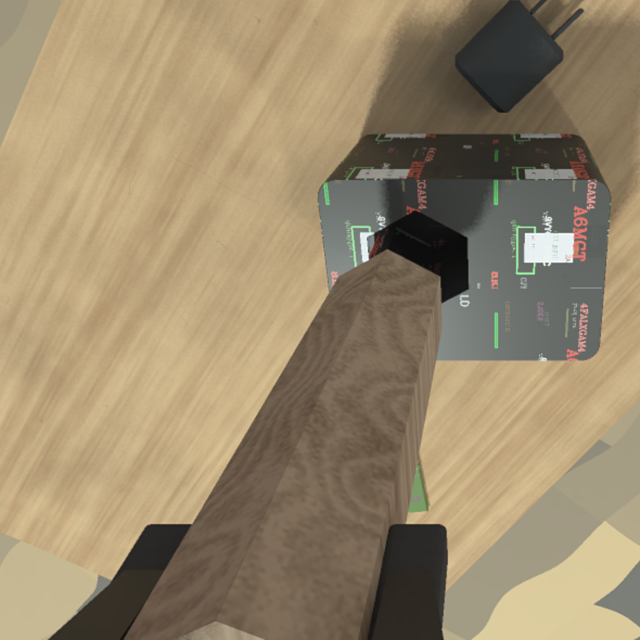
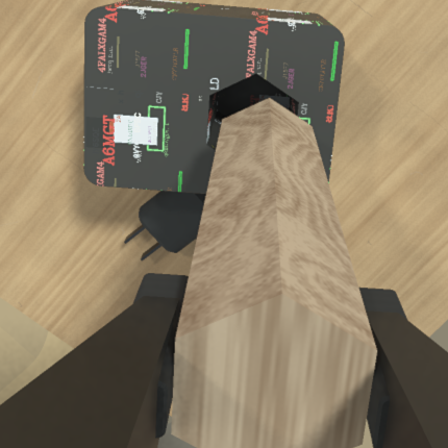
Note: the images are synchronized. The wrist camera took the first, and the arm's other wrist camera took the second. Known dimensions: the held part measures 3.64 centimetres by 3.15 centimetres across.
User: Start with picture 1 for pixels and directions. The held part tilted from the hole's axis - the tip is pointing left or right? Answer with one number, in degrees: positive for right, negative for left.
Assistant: 1

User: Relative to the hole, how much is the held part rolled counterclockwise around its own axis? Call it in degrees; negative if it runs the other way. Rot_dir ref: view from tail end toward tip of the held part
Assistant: 0

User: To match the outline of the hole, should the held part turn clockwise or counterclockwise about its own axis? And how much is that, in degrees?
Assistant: 0 deg

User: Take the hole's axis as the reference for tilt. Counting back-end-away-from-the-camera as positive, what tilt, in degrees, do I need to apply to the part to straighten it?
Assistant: 2 degrees
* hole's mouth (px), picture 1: [418, 263]
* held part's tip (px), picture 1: [391, 302]
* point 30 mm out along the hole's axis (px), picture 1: [407, 304]
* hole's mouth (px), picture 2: [252, 123]
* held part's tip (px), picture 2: [265, 147]
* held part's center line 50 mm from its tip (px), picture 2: [266, 205]
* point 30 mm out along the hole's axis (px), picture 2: [251, 144]
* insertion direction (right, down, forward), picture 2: [-0.02, -0.25, 0.97]
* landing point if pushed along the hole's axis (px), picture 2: [264, 125]
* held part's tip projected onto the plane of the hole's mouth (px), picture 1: [404, 262]
